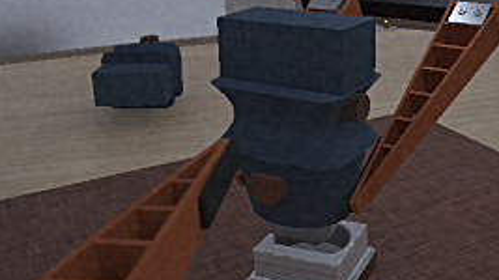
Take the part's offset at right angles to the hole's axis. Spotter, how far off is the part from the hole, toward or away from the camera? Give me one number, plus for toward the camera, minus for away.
-4 mm
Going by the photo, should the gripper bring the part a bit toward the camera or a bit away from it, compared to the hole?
A bit toward the camera, 4 mm.
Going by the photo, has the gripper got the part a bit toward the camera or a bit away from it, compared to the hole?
A bit away from the camera, 4 mm.
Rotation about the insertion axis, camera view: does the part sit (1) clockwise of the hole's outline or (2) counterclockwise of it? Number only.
1
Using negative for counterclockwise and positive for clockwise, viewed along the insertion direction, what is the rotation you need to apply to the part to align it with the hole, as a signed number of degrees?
-9°
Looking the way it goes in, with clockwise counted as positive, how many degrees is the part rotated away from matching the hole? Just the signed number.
+9
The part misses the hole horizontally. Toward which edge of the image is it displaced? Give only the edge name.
left
